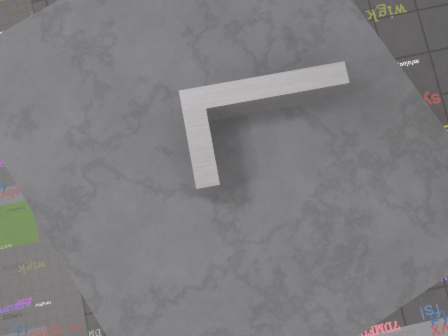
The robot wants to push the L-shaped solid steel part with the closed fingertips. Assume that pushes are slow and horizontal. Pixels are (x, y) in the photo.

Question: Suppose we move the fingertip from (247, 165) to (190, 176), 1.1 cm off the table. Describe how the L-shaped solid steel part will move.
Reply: It slides, and turns clockwise by about 20° (seen from above).
